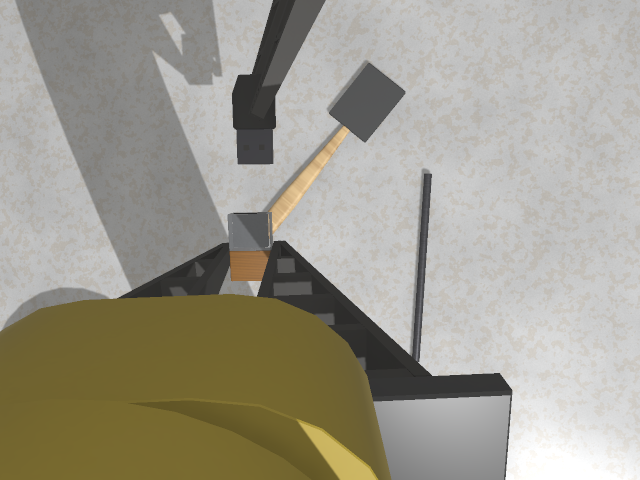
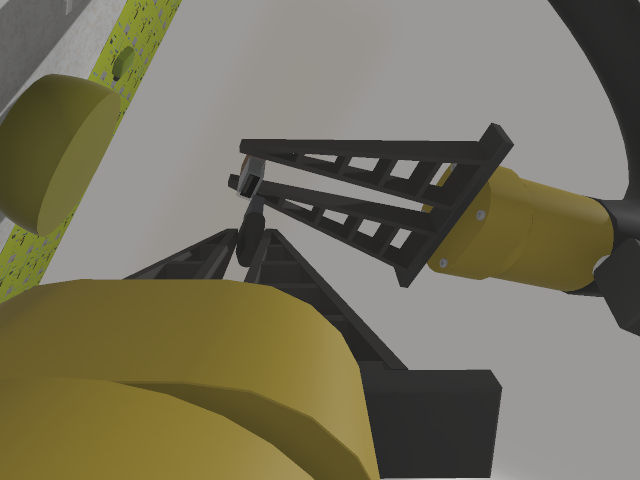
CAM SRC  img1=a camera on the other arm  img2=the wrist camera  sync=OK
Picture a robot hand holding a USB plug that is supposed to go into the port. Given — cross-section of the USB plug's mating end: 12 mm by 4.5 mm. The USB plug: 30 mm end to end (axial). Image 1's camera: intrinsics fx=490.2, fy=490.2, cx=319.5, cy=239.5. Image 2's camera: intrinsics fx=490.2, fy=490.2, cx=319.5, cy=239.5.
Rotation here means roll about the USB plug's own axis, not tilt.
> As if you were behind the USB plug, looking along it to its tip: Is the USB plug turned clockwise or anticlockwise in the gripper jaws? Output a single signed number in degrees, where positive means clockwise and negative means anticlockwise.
+23.8

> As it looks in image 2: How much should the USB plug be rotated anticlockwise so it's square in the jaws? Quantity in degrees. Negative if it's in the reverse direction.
+23.8

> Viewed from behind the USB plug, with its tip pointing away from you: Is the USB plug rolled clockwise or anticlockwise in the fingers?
clockwise
